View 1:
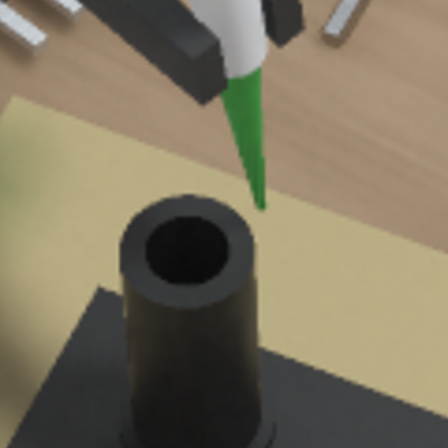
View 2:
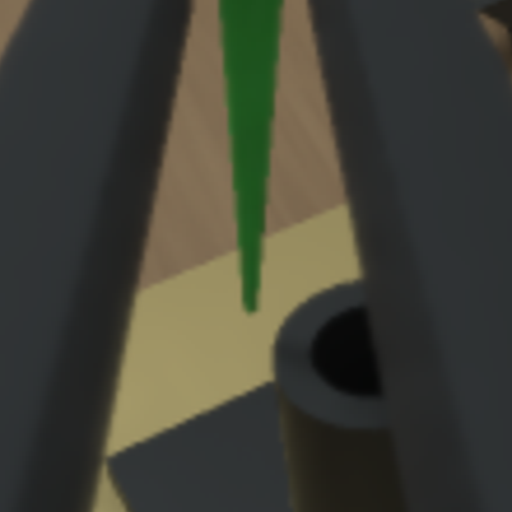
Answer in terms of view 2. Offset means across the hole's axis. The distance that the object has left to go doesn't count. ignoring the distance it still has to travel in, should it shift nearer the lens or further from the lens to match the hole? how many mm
nearer the lens, 3.2 mm
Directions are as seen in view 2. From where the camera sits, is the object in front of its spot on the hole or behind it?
behind
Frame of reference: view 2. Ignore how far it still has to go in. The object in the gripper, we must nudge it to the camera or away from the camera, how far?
To the camera, 3.2 mm.
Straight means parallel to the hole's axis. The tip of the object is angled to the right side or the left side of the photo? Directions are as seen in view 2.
It is angled to the left side.
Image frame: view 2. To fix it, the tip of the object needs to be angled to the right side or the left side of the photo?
It needs to be angled to the right side.
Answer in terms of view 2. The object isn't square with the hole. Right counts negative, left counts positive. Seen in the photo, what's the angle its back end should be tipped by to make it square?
7°
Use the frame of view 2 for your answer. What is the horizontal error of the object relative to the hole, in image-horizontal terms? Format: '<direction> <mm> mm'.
left 10.0 mm
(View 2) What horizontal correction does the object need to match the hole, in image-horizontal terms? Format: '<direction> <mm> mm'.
right 10.0 mm
